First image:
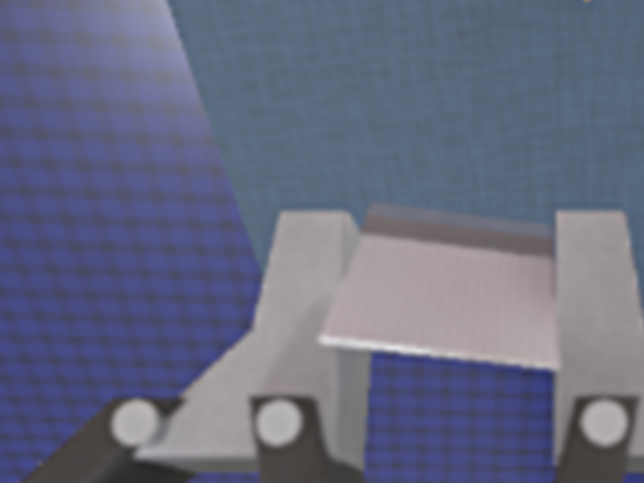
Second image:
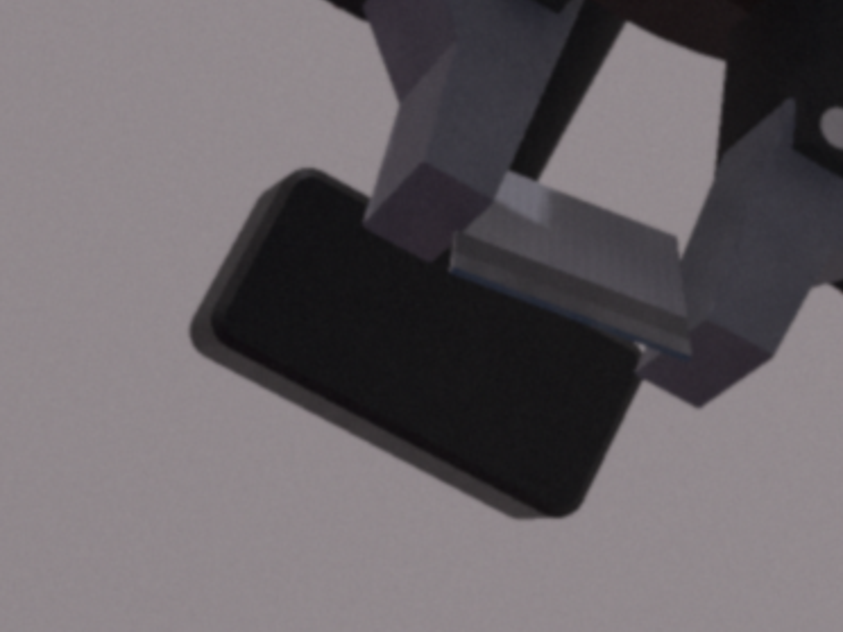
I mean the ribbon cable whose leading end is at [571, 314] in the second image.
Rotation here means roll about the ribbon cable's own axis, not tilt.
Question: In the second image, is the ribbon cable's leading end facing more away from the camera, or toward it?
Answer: toward

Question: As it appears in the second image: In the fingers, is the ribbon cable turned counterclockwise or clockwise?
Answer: counterclockwise

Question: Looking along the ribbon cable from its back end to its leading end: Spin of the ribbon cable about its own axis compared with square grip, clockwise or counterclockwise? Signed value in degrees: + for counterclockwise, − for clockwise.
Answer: -9
